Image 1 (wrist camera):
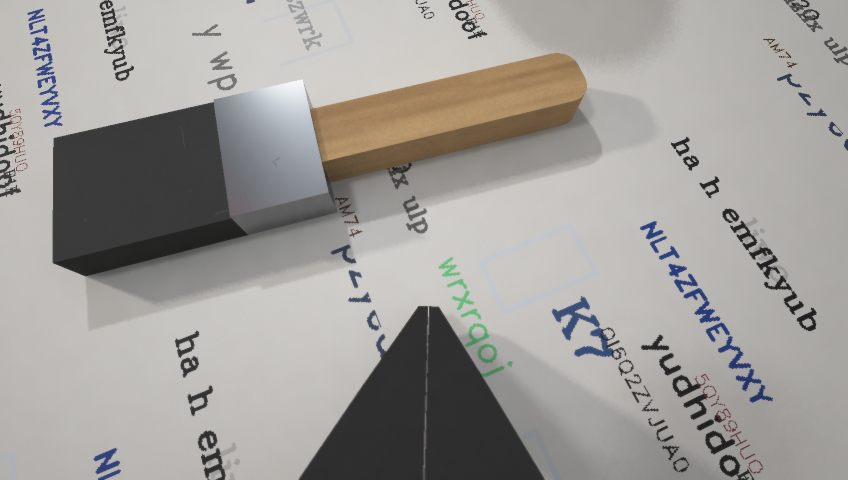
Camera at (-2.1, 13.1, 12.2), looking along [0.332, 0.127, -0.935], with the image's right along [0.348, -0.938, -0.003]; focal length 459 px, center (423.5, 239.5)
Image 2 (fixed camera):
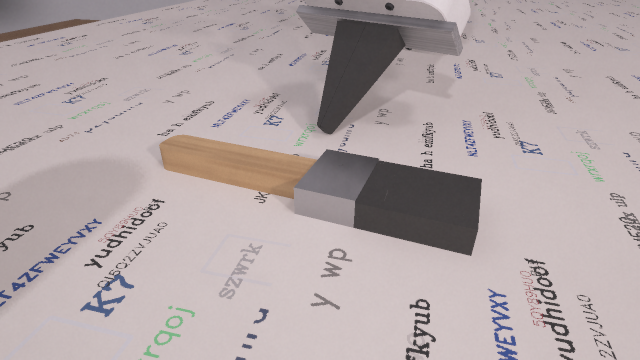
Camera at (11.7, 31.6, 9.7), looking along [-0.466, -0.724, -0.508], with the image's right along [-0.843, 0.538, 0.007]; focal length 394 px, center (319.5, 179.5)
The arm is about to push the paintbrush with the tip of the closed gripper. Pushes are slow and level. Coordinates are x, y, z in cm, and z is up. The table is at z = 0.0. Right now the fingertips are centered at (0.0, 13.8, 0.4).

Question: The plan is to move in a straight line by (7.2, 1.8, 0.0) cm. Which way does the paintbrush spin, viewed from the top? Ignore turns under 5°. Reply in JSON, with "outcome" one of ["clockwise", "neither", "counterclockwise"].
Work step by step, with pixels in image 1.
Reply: The push goes from (428, 323) to (454, 88).
In image 1, it goes mostly up.
The center of mass is at (301, 150). Projected to the push's height, it's at (302, 154).
The push's line passes right of the center of mass.
Pushing up, right of the center of mass, turns it counterclockwise.
Answer: {"outcome": "counterclockwise"}
